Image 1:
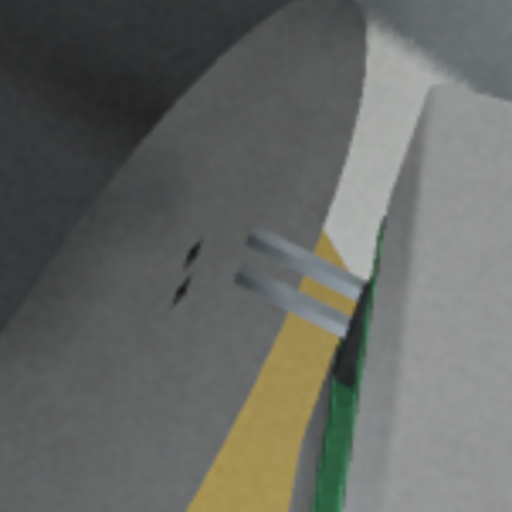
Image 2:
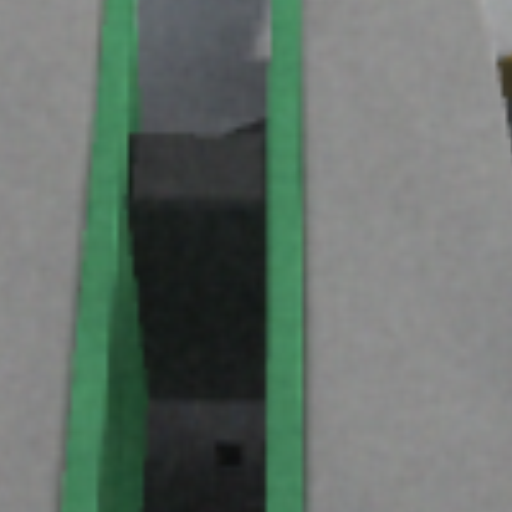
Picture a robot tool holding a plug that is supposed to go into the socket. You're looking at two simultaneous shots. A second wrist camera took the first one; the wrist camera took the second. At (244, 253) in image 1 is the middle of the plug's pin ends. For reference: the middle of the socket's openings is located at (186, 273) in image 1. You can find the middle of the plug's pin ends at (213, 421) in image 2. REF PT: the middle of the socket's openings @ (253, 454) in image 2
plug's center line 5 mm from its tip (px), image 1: (334, 299)
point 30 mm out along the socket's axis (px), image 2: (240, 207)
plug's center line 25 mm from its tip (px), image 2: (200, 196)
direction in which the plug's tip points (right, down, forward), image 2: [0.00, 0.67, 0.75]
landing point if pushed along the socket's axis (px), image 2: (215, 436)
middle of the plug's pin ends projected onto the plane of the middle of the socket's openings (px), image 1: (206, 233)
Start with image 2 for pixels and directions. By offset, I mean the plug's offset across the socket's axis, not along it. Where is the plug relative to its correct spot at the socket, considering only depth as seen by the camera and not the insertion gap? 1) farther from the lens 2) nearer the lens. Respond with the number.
1
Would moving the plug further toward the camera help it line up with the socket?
Yes
